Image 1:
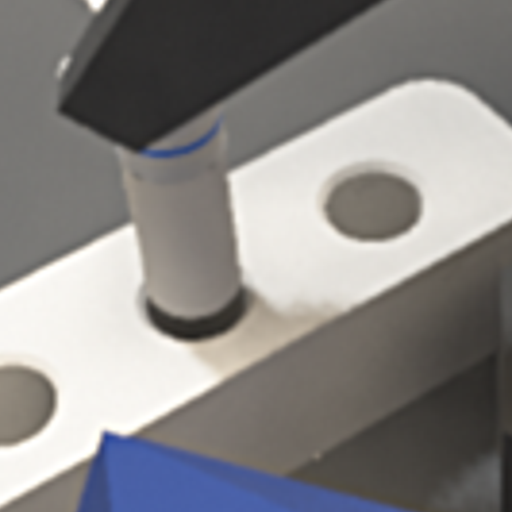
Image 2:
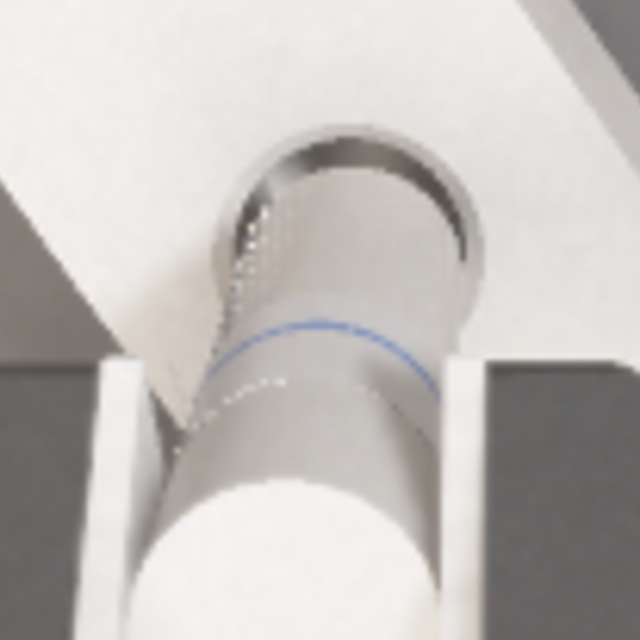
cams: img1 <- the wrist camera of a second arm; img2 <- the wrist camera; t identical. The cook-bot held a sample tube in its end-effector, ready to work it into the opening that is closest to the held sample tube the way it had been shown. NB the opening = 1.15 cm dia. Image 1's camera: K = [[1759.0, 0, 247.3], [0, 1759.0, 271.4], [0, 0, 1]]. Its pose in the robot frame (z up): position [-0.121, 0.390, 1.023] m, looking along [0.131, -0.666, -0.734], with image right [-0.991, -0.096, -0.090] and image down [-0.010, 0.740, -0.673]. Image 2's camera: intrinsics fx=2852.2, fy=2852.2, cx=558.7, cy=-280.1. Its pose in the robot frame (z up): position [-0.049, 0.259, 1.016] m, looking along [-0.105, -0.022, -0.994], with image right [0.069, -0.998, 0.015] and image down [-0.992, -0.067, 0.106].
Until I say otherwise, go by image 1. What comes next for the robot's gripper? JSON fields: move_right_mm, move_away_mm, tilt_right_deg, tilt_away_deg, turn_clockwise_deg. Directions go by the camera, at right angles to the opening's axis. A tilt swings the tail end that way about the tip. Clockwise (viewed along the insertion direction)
{"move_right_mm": -0.1, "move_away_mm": -0.3, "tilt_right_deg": 0, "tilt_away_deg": 0, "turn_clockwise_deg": 0}
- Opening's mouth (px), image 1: (195,296)
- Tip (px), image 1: (194,284)
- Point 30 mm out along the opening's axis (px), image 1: (161,93)
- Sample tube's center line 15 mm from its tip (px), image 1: (178,186)
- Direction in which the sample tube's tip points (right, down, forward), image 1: [0.09, 0.67, 0.73]
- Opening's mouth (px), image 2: (348,257)
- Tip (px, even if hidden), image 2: (352,269)
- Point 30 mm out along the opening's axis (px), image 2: (303,484)
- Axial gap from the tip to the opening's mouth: 1.8 mm
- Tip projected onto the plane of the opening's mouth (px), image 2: (354,258)
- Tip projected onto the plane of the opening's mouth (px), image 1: (196,294)
